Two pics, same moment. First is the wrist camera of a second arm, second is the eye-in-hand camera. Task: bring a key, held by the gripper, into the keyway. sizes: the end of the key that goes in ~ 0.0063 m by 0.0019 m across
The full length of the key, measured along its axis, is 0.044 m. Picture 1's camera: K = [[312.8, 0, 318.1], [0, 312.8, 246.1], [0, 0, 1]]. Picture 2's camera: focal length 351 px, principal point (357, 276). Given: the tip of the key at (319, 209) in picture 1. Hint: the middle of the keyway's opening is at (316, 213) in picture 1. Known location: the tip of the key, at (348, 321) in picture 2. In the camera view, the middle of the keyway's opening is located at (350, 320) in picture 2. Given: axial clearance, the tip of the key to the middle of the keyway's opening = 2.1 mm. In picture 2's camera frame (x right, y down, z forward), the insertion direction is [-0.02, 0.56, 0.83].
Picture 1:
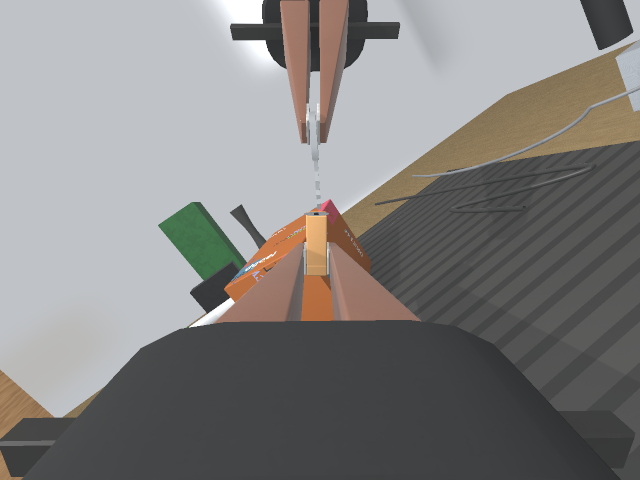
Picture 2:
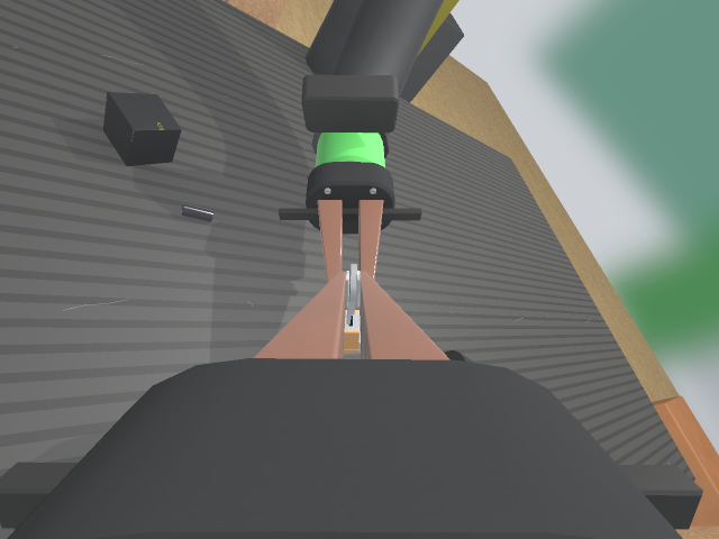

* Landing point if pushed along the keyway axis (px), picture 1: (319, 213)
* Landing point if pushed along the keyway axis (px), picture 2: (348, 323)
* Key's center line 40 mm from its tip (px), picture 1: (313, 123)
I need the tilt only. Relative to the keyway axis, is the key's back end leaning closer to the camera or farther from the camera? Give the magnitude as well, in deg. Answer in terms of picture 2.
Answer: 0°
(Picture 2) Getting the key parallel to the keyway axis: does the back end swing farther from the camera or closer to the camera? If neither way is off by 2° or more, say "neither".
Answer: neither
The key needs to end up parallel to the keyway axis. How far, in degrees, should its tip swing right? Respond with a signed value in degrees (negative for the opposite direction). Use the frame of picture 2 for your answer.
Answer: +4
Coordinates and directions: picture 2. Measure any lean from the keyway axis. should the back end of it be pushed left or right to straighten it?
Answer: left
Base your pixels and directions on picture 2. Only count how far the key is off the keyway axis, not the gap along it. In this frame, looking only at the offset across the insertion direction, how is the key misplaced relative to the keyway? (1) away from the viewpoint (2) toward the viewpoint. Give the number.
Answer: 2
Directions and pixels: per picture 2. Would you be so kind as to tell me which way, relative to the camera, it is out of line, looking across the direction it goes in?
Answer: Toward the camera
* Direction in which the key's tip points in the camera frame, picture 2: [-0.08, 0.56, 0.83]
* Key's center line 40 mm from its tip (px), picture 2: (353, 282)
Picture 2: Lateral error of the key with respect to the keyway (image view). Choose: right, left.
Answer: Left
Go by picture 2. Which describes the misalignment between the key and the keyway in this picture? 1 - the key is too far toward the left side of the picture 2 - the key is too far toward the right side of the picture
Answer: 1
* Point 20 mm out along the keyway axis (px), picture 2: (350, 303)
